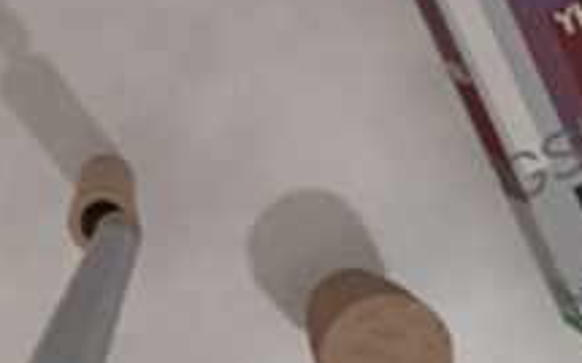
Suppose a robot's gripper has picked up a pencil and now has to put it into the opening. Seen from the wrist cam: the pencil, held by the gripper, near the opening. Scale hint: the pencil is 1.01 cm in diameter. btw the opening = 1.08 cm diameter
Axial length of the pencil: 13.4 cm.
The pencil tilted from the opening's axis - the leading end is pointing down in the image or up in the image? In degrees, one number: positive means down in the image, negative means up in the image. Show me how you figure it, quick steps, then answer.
Leading end at [118, 234]
50 mm back along its center line: [96, 289]
If it were straight, that would be at [117, 291]
The difference has a component of 2.1 px up in the image
At about 5.76 px/mm, that's 2.1 / 5.76 = 0.4 mm
Its rear end leans asin(0.4 / 50) = 0° that way
Answer: 0
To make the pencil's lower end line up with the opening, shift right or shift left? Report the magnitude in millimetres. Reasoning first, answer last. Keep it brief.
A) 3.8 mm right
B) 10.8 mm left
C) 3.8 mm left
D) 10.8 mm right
Leading end at [118, 234], opening at [102, 222]
Gap along the axis ≈ 21.7 mm
Pushed straight in, it lands at [119, 216]
Its miss has a component of 16.6 px right
Scale that way ≈ 4.32 px/mm
Offset = 16.6 / 4.32 = 3.8 mm
Answer: C
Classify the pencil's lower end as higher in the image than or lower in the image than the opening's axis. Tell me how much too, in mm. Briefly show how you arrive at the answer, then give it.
Leading end at [118, 234], opening at [102, 222]
Gap along the axis ≈ 21.7 mm
Pushed straight in, it lands at [119, 216]
Its miss has a component of 6.5 px up in the image
Scale that way ≈ 4.27 px/mm
Offset = 6.5 / 4.27 = 1.5 mm
Answer: higher, 1.5 mm
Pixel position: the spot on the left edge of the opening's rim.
[79, 222]
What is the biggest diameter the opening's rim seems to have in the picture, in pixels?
47 px
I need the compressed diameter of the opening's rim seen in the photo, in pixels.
46 px
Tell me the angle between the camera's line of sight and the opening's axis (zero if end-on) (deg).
11 deg
